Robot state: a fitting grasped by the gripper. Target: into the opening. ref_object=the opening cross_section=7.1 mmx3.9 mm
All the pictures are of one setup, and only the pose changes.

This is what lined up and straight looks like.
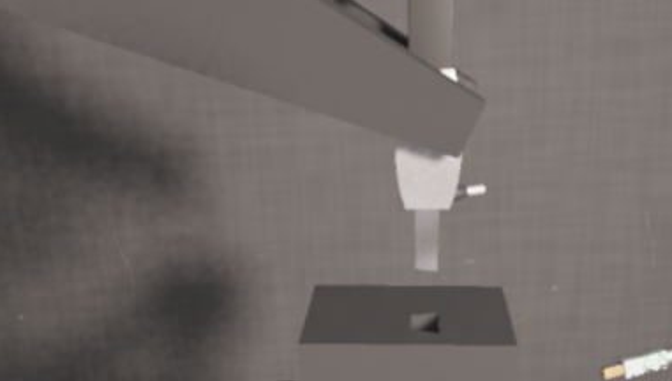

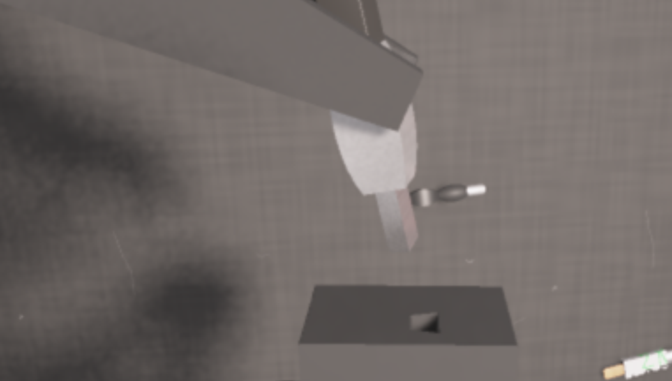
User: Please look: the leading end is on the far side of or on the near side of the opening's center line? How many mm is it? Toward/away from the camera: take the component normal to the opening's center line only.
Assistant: 0 mm

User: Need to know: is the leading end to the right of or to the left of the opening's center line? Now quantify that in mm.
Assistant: Left, 3 mm
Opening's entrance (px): [424, 322]
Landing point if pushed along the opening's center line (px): [403, 322]

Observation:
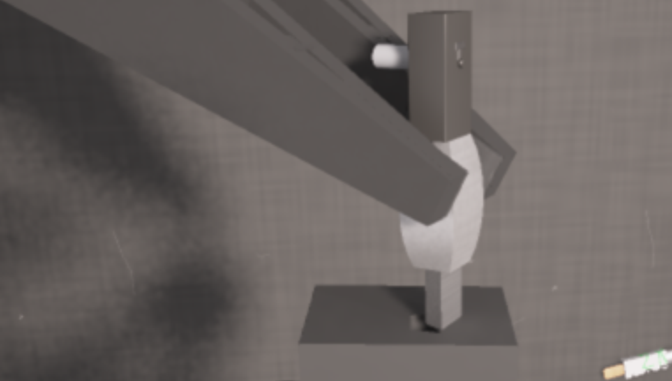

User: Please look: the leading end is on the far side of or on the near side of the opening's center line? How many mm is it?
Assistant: 0 mm

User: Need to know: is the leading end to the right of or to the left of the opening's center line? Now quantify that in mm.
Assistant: Right, 3 mm
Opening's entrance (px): [424, 322]
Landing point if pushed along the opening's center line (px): [442, 322]
